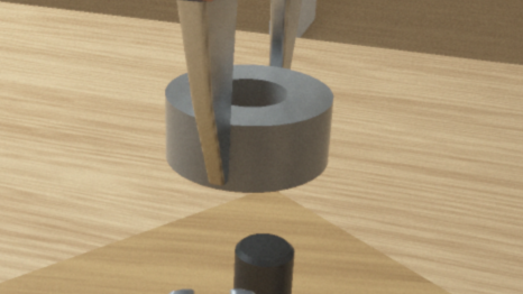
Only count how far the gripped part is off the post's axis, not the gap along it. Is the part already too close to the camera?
No
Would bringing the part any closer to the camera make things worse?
No
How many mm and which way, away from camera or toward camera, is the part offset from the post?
2 mm away from the camera.
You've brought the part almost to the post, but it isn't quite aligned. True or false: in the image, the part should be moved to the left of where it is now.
False
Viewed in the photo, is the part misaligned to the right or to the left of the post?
Left
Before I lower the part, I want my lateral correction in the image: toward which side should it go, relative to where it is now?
The right.
